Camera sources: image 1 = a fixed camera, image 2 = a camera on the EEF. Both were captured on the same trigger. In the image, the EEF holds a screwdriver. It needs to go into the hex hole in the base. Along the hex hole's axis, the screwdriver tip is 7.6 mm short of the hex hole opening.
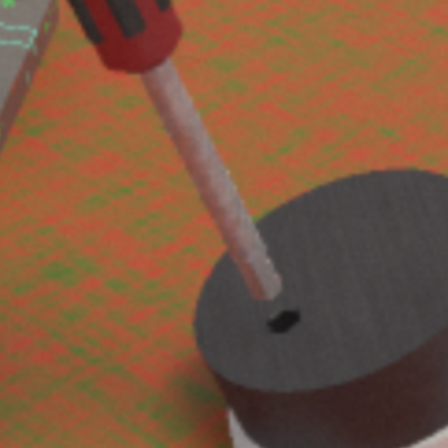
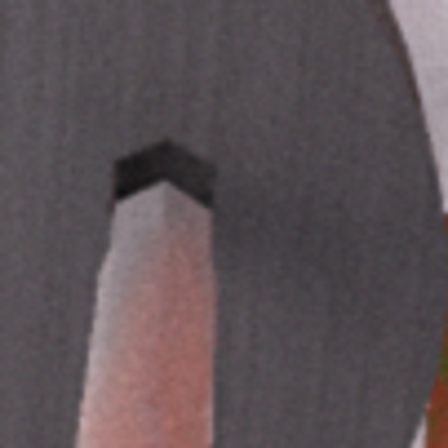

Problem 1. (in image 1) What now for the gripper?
It's lined up and straight, so push it straight in.
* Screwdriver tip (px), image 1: [268, 291]
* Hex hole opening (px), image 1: [283, 320]
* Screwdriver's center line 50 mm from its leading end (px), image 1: [166, 90]
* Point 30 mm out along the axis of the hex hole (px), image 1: [223, 204]
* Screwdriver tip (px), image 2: [161, 232]
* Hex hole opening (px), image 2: [164, 195]
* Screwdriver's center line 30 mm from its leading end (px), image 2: [147, 403]
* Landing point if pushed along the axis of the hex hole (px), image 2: [164, 196]
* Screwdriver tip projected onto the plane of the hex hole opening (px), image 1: [283, 320]
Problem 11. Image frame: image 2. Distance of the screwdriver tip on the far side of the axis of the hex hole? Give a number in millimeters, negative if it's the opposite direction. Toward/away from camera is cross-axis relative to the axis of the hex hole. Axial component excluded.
0.1
